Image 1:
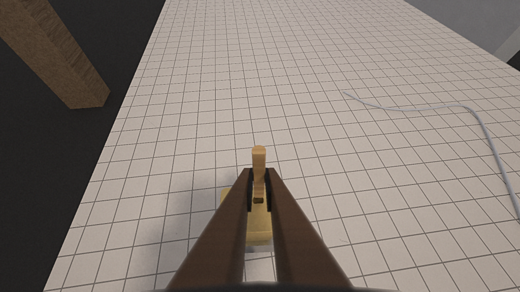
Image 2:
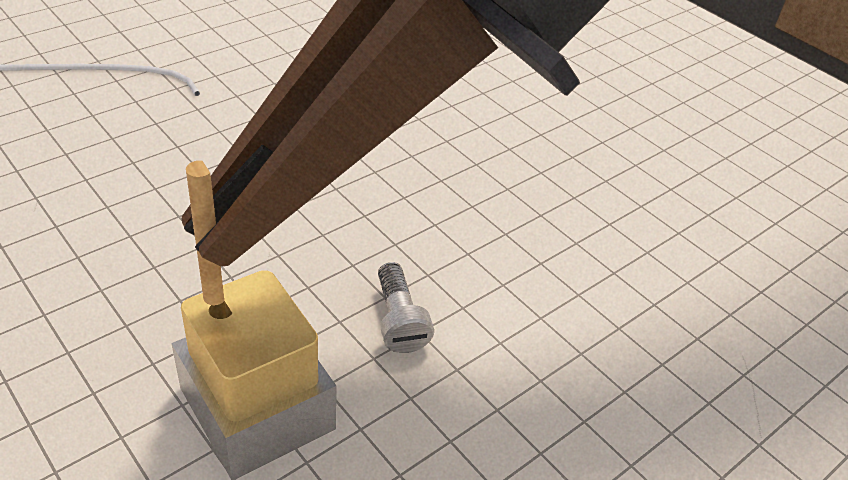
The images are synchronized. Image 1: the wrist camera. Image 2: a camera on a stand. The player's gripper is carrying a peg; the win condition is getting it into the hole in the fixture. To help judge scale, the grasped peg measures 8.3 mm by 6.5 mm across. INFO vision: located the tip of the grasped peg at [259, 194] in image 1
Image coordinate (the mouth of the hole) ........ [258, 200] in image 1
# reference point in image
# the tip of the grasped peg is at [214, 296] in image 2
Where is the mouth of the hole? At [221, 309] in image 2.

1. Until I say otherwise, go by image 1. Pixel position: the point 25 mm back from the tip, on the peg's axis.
[259, 180]
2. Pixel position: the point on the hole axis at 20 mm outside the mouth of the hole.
[258, 189]
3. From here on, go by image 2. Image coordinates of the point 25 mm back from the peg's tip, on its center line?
[208, 248]
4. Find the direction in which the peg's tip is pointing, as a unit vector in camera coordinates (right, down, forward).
[-0.09, 0.72, 0.69]
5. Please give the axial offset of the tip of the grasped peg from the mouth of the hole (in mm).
7
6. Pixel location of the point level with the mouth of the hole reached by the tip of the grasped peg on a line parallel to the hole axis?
[216, 309]
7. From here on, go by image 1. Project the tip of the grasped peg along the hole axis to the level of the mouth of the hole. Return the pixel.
[259, 198]
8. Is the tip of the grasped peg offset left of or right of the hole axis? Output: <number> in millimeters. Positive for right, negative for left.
1
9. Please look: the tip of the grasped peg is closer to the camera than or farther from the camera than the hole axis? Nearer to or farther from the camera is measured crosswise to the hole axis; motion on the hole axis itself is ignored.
Farther
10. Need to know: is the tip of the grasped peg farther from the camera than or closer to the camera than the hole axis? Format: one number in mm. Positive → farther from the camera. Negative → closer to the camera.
2
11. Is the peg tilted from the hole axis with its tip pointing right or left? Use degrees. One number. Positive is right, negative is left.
1
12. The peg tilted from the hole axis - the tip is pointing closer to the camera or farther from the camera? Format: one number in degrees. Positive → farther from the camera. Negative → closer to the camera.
0
